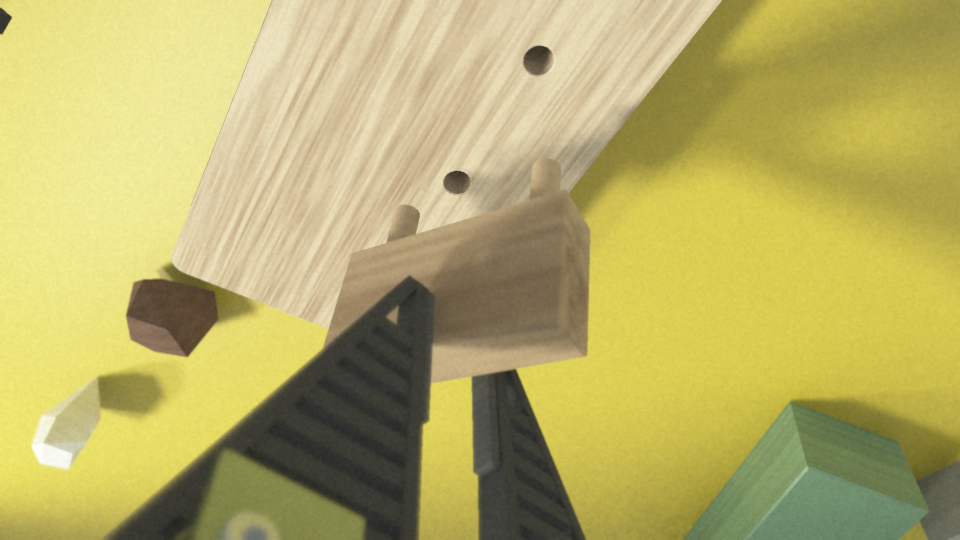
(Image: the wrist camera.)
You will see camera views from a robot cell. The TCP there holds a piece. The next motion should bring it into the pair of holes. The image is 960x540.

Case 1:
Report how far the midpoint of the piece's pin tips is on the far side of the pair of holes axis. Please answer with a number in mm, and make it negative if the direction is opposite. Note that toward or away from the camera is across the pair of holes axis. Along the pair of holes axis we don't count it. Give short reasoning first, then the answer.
Leading end at [473, 190], pair of holes at [495, 125]
Gap along the axis ≈ 14.4 mm
Pushed straight in, it lands at [472, 155]
Its miss has a component of 28.0 px to the far side
Scale that way ≈ 4.24 px/mm
Offset = 28.0 / 4.24 = 6.6 mm
=> 6.6
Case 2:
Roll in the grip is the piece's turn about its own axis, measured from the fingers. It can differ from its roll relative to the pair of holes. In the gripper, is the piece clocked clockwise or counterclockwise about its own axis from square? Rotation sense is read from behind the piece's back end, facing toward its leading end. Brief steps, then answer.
Across its leading end, its midline runs from [397, 214] to [559, 162]
Square in the fingers, that would run from [412, 228] to [546, 146]
So it's rolled about 15° clockwise
=> Clockwise
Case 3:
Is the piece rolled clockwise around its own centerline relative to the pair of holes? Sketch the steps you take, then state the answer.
Across its leading end, its midline runs from [397, 214] to [559, 162]
Matched to the pair of holes, that would run from [431, 238] to [525, 131]
So it's rolled about 30° clockwise
=> Yes
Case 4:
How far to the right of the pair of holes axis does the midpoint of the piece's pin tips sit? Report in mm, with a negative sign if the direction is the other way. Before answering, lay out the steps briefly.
Leading end at [473, 190], pair of holes at [495, 125]
Gap along the axis ≈ 14.4 mm
Pushed straight in, it lands at [472, 155]
Its miss has a component of 24.8 px left
Scale that way ≈ 4.69 px/mm
Offset = 24.8 / 4.69 = 5.3 mm
=> -5.3
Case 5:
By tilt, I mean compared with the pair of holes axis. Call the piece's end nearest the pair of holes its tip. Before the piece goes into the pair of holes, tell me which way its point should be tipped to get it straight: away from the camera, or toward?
Away
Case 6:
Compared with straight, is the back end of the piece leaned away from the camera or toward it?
Away from the camera
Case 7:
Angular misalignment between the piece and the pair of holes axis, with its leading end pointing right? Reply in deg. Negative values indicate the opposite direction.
9
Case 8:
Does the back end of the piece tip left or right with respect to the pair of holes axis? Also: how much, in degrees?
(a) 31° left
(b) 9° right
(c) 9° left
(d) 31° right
c
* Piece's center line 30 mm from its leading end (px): [451, 314]
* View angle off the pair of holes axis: 26°
